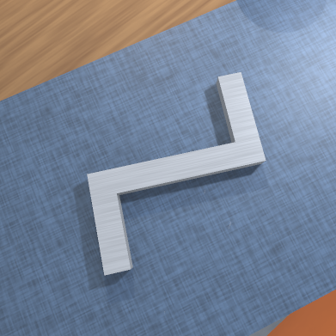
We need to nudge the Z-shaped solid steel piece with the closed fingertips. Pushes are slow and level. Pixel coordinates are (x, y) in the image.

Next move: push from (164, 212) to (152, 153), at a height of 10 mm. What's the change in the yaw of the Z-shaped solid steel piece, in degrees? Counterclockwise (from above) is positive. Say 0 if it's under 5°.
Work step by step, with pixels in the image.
In the image, it goes mostly up.
The center of mass is at (176, 168).
The push's line passes left of the center of mass.
Pushing up, left of the center of mass, turns it clockwise.
Answer: -21
